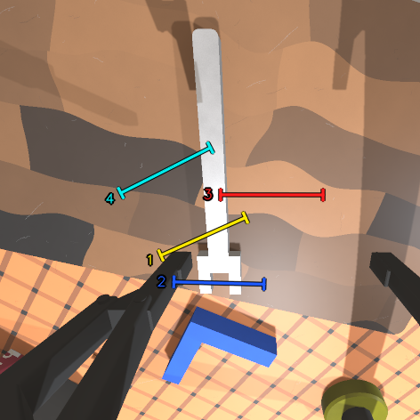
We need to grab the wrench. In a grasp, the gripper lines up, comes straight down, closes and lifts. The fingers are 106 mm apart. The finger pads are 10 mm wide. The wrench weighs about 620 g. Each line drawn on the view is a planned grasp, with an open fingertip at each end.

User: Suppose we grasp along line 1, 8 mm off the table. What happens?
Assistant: It swings in the fingers, since they grip too far from its center of mass.
